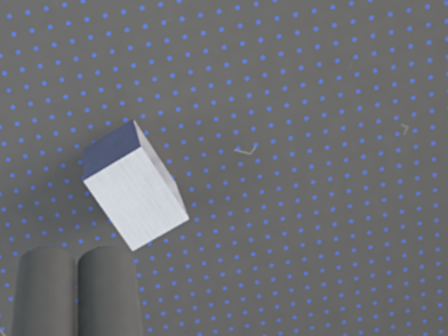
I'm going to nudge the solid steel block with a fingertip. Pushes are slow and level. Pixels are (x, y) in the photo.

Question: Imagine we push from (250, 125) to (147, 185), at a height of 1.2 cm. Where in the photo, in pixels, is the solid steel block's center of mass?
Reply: (132, 182)

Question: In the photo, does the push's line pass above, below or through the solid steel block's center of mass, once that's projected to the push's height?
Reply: Below it

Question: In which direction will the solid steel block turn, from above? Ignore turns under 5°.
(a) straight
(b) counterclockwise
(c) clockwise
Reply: c
